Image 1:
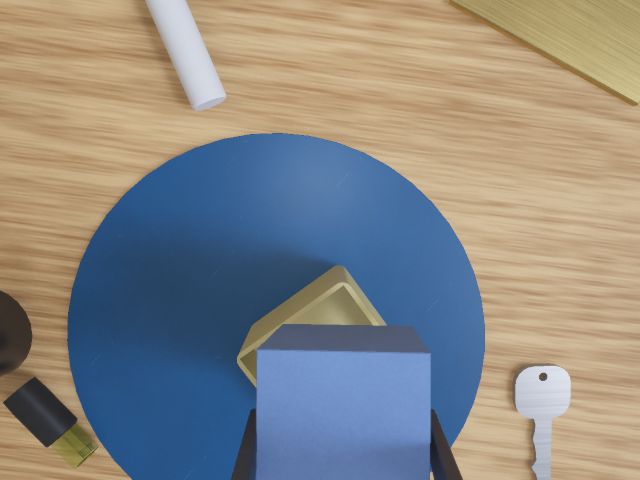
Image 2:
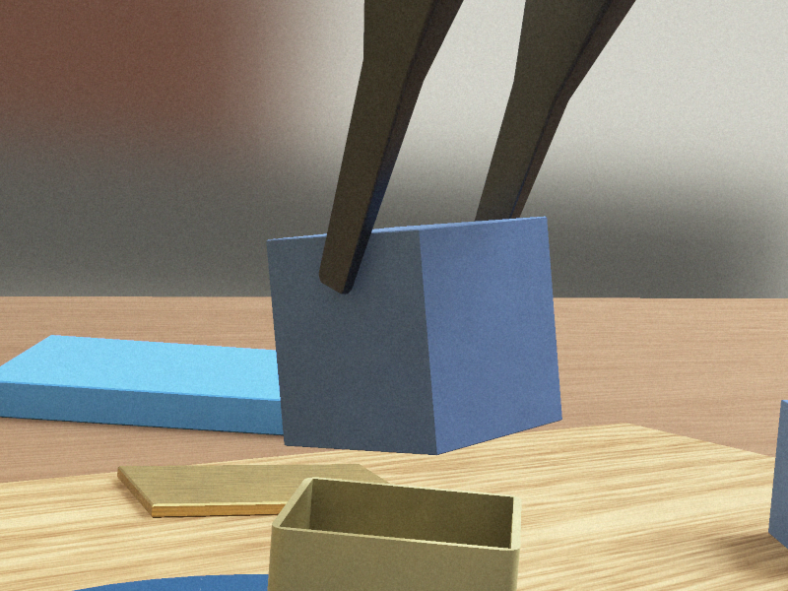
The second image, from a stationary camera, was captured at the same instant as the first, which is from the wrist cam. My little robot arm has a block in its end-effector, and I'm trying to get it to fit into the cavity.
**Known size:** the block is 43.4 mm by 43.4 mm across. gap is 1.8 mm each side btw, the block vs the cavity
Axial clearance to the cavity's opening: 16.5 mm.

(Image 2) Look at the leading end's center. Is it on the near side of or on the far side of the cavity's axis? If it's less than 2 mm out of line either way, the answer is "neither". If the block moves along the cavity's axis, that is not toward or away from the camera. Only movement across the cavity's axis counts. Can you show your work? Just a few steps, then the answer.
Image 2: leading end at (424, 433), cavity at (404, 510)
Image 1: leading end at (346, 389), cavity at (329, 372)
Let g be the gap along the axis, d the offset away from image 2's camera, and s the offset to the right in image 2
s ≈ 3.1 mm
In image 2 it looks 17.1 mm out along the axis: 0.97 g + 0.23 d = 17.1
In image 1 it looks 5.6 mm across the axis (right is positive): 0.8 d + 0.6 s = 5.6
Solving: g = 16.5 mm, d = 4.7 mm
Answer: Far side

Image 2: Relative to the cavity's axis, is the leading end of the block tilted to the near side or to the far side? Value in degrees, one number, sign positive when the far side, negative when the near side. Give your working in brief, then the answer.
If it were straight, the block would be seen about 80° from end-on
It's seen about 81° from end-on
Its tail end leans 81 - 80 = 1° to the far side, so its leading end points to the near side
Answer: -1

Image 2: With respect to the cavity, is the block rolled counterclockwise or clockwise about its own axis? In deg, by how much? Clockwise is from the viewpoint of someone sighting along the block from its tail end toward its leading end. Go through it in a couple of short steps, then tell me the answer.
Across its leading end, its midline runs from (351, 429) to (503, 437)
Matched to the cavity, that would run from (326, 439) to (523, 426)
So it's rolled about 36° clockwise
Answer: Clockwise, 36°
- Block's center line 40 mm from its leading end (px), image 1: (342, 431)
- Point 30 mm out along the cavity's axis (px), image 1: (330, 408)
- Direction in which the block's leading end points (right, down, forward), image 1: [0.08, 0.00, 1.00]
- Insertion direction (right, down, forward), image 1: [0.00, -0.14, 0.99]
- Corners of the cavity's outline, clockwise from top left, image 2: (312, 478), (513, 496), (511, 548), (279, 526)
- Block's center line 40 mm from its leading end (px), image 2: (409, 251)
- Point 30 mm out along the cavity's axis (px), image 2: (414, 374)
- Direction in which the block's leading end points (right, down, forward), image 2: [0.08, 0.99, 0.06]
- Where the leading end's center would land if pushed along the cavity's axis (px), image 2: (418, 506)
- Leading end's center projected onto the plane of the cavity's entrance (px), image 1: (344, 370)

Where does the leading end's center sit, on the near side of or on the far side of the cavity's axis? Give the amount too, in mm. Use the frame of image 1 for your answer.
Near side, 0.2 mm
